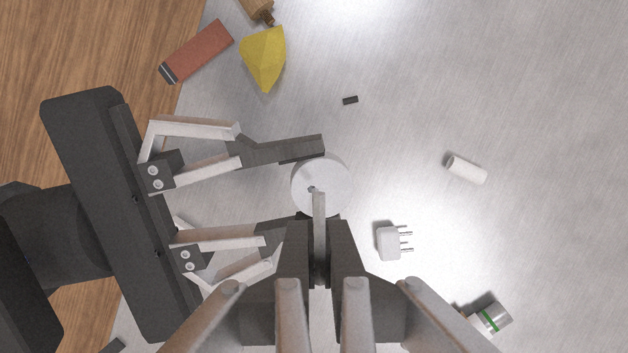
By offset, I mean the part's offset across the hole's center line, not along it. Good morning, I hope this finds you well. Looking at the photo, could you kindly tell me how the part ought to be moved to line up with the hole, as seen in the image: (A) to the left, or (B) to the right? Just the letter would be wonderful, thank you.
A

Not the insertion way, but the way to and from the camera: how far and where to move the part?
3 mm farther from the camera

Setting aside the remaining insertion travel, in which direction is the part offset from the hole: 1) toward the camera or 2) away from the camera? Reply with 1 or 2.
1

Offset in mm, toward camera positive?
3 mm

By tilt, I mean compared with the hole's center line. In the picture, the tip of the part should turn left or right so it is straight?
left

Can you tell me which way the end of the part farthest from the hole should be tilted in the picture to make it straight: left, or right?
Right
